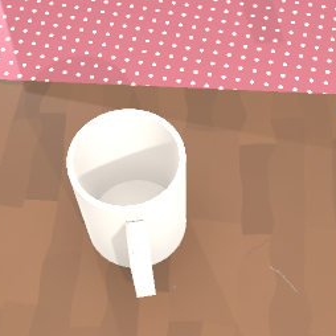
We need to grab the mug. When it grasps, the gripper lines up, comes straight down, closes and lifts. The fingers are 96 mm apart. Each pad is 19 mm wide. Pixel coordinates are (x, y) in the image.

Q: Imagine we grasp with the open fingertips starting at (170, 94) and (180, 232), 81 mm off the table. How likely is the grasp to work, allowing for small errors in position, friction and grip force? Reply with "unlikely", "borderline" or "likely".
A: borderline
